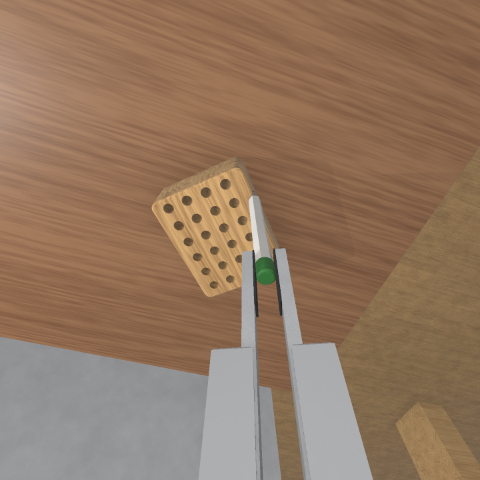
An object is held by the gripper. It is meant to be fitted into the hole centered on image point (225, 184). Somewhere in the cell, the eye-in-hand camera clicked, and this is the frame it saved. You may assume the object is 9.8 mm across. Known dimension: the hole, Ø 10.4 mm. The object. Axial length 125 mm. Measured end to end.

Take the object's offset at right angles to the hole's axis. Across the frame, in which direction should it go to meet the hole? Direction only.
left

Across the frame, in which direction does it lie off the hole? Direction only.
right

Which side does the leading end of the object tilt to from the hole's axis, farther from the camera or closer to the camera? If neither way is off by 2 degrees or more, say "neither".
neither

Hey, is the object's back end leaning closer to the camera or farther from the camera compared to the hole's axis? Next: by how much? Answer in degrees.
0 degrees

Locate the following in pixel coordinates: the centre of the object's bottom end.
(253, 191)

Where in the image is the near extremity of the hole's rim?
(225, 178)

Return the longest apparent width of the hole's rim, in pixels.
11

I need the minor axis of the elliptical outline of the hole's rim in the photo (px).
11

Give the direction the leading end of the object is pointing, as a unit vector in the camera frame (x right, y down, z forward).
[-0.01, -0.49, 0.87]

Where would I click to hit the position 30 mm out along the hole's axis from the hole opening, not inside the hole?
(224, 195)

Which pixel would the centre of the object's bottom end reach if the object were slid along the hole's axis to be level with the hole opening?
(251, 184)

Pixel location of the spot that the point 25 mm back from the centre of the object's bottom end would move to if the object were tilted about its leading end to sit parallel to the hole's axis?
(254, 202)
